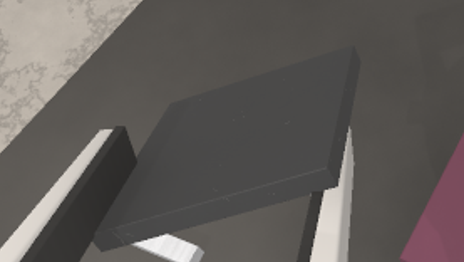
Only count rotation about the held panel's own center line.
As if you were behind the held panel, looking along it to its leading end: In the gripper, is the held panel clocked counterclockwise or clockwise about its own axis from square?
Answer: Counterclockwise
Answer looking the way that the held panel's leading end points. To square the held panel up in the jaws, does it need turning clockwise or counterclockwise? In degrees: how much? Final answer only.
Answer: Clockwise, 18.1°
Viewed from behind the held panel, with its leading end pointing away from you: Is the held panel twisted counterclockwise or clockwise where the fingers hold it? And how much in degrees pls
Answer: Counterclockwise, 18.1°
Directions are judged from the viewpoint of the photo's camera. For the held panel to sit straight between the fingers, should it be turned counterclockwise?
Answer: No
